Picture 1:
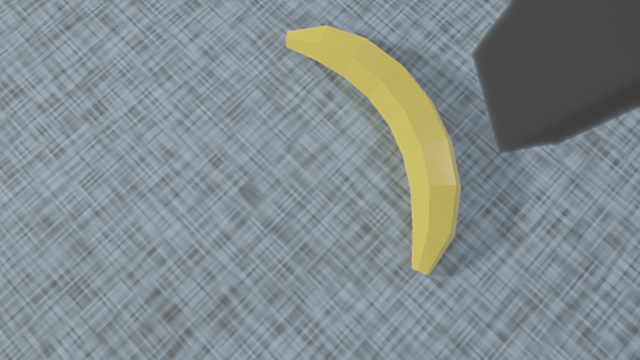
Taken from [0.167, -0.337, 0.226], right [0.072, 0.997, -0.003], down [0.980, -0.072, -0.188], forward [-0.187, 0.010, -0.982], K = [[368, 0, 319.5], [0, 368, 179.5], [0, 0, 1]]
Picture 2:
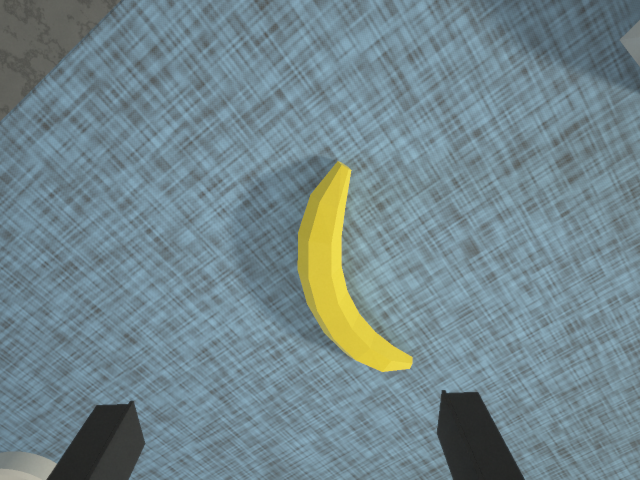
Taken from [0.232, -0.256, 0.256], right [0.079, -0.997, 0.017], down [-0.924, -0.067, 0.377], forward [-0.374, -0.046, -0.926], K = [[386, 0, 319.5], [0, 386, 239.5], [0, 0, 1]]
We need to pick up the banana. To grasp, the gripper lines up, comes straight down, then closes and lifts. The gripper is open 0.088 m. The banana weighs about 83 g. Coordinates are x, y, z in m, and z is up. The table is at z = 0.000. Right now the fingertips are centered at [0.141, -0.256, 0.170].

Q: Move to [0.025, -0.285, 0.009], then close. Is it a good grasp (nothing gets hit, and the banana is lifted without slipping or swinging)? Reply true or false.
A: false

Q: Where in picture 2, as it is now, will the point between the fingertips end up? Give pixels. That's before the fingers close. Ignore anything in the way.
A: [329, 365]

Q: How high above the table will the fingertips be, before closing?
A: 0.009 m
